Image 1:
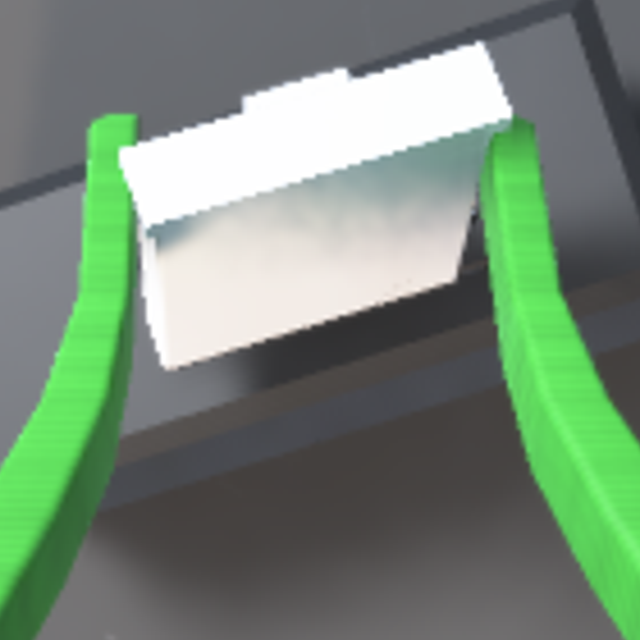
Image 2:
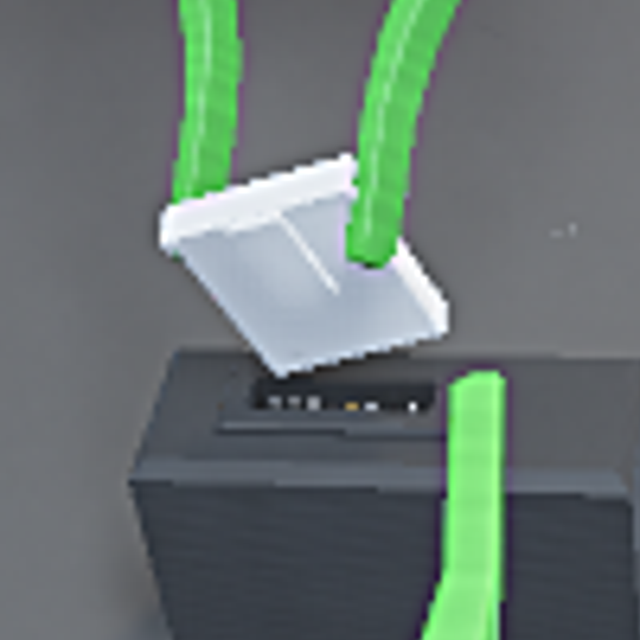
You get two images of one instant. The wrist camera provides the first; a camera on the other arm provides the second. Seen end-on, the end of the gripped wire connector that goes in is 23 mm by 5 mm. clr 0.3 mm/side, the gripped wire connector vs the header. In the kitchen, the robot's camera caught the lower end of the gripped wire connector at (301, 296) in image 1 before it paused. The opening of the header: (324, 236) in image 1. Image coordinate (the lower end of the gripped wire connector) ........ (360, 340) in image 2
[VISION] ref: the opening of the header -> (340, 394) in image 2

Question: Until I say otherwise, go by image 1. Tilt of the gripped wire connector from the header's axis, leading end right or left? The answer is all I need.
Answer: left
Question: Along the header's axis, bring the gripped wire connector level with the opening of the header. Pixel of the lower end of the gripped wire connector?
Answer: (313, 302)
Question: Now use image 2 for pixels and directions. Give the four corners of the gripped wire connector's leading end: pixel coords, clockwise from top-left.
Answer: (280, 346), (446, 303), (444, 335), (276, 377)
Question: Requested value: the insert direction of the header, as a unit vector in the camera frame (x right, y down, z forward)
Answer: [0.08, 0.72, 0.69]
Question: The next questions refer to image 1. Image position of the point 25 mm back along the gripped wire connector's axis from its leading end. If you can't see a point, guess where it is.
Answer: (314, 153)
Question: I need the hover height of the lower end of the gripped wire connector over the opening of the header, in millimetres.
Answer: 4.9 mm
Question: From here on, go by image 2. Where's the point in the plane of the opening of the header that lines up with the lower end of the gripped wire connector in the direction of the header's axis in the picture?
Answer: (365, 370)
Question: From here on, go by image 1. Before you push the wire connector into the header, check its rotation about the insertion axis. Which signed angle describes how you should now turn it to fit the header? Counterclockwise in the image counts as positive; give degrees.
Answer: -3°
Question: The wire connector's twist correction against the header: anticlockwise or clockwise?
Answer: The twist correction is clockwise.
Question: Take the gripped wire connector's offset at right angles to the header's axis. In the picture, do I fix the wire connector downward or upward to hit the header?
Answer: Fix it upward in the picture.
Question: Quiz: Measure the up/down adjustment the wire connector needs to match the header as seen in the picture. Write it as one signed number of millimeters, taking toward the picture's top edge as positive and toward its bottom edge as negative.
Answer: +5.1 mm
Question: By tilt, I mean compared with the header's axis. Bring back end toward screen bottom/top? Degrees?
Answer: Toward screen bottom, 16°
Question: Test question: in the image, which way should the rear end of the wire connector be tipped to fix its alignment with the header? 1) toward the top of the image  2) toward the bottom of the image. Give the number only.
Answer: 2
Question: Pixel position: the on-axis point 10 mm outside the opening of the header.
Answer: (299, 220)
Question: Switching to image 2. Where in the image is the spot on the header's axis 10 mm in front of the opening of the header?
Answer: (329, 333)
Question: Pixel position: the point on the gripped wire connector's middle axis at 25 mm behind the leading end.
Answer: (266, 215)
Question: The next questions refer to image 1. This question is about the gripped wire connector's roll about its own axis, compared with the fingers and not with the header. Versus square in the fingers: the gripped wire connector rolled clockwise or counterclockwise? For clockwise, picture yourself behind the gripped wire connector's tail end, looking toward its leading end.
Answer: counterclockwise
